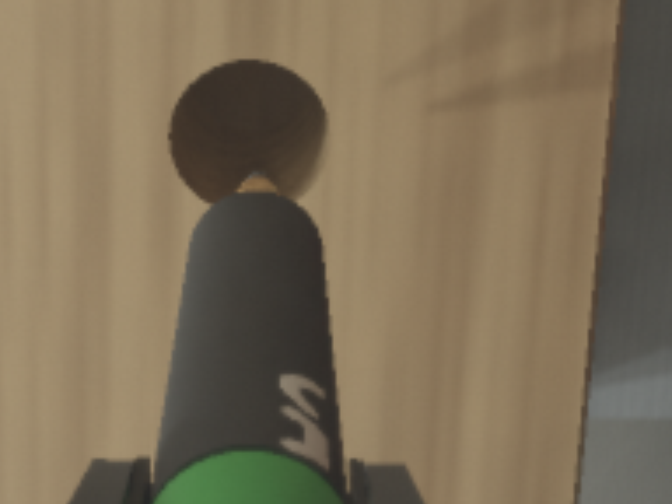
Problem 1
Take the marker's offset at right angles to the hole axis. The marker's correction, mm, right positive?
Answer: -1.2 mm
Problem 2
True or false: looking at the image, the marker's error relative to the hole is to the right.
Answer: True
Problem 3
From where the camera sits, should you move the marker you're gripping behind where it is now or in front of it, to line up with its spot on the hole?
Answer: In front
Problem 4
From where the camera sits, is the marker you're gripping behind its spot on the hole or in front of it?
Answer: Behind
